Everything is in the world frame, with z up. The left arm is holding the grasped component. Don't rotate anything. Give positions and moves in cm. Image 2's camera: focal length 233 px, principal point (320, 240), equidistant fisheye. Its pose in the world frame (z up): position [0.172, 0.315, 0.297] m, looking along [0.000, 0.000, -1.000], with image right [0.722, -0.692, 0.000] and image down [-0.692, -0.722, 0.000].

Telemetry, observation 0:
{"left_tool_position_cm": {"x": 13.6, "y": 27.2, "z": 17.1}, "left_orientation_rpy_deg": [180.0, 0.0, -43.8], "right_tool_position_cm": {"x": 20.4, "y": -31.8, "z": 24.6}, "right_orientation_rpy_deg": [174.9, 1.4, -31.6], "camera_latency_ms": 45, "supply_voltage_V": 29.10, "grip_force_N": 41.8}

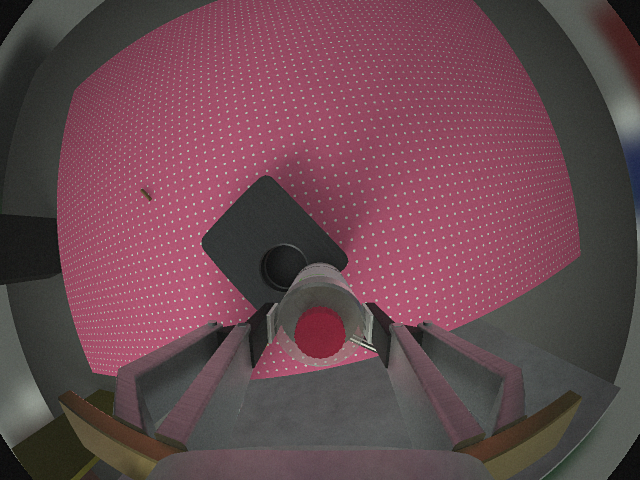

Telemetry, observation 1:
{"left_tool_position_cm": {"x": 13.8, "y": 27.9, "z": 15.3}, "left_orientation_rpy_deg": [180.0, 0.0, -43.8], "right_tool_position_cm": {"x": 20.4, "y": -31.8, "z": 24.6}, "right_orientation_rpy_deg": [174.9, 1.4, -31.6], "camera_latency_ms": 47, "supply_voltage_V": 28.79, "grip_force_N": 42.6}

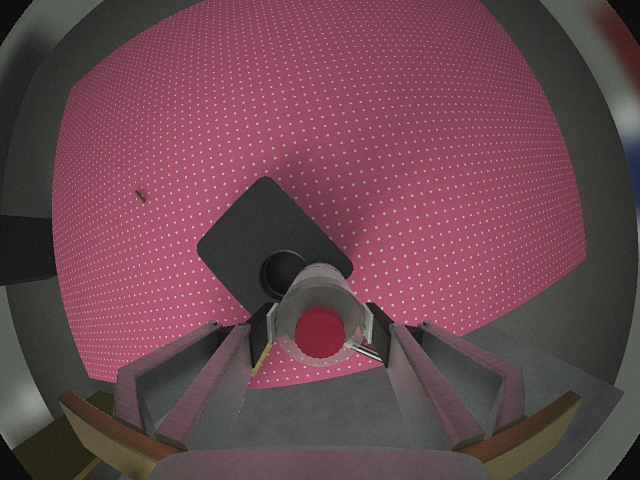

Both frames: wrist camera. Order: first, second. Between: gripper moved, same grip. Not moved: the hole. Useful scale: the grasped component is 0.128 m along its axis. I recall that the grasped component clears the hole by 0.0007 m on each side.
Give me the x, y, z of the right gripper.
{"x": 20.4, "y": -31.8, "z": 24.6}
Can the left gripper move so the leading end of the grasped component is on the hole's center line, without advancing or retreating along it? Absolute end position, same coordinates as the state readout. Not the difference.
{"x": 11.7, "y": 31.3, "z": 15.3}
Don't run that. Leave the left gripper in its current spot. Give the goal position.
{"x": 13.8, "y": 27.9, "z": 15.3}
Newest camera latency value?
47 ms
